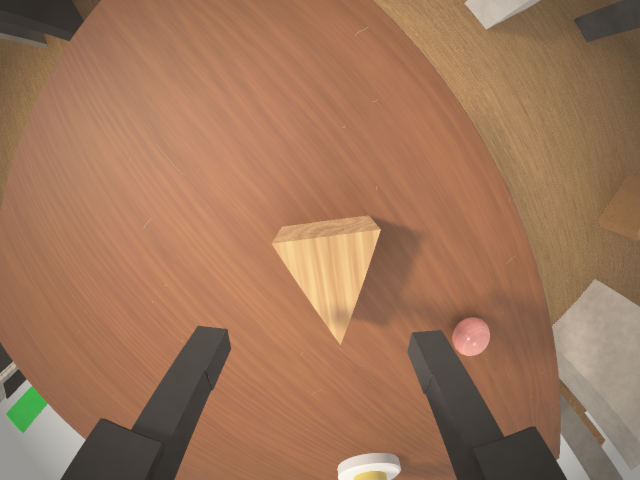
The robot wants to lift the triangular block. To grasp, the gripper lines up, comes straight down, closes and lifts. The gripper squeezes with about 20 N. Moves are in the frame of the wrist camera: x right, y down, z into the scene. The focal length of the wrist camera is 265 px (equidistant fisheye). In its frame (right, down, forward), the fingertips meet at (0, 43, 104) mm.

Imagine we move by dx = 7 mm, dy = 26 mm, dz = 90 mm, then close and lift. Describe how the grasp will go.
The fingers miss it, and close on air.

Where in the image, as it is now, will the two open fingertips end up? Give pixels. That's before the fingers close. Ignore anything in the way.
(278, 329) and (377, 330)
